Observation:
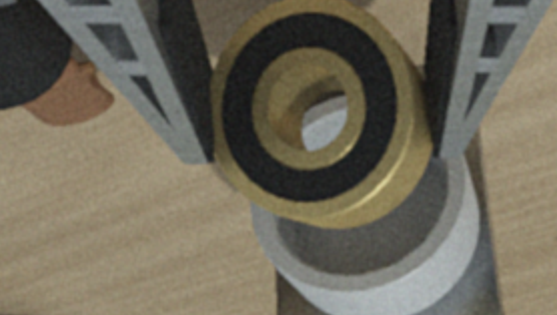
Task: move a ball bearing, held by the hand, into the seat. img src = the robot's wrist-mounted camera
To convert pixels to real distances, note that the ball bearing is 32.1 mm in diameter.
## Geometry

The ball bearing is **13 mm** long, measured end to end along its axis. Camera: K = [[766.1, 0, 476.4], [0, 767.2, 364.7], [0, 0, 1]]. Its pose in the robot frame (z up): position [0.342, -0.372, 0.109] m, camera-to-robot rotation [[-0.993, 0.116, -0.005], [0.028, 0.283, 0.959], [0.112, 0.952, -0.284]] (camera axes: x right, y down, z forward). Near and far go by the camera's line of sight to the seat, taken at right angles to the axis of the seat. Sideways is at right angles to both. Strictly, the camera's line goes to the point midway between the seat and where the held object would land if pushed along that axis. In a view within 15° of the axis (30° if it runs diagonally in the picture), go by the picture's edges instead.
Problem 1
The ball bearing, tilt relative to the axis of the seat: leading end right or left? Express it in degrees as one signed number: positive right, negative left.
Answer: 11

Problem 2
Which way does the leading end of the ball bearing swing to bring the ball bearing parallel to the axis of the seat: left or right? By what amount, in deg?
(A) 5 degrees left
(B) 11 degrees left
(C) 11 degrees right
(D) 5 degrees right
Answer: B

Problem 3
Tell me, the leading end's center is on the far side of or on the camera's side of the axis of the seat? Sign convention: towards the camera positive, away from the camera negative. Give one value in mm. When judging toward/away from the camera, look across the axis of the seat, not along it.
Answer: 0

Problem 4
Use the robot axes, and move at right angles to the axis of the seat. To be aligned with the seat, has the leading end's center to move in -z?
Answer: No

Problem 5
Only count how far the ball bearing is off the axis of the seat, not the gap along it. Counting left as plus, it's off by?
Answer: -2 mm

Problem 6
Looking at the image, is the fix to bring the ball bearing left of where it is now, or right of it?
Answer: The fix is to bring it left.

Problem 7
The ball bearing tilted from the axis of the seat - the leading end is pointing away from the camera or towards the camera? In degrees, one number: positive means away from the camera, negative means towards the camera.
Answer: 16

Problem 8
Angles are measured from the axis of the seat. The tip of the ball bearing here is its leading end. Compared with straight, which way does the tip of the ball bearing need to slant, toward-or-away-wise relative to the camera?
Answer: Toward the camera

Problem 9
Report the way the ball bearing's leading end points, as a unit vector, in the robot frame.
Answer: [-0.18, 0.93, -0.33]

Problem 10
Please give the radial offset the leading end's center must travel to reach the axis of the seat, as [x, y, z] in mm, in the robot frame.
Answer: [1.9, 0.2, 1.3]

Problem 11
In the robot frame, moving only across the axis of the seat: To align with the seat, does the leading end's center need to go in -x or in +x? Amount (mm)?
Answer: +x, 2 mm

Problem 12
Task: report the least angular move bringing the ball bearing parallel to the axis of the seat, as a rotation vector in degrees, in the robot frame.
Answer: [19, 2, -5]
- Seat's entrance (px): [356, 188]
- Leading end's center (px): [337, 128]
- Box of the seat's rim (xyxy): [270, 109, 445, 272]
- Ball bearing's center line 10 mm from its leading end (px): [314, 112]
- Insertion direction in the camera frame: [0.14, 0.27, 0.95]
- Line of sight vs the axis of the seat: 33 degrees
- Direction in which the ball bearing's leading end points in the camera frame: [0.17, -0.07, 0.98]

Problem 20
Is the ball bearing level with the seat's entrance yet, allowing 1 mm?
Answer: No
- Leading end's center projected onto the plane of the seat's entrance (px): [366, 180]
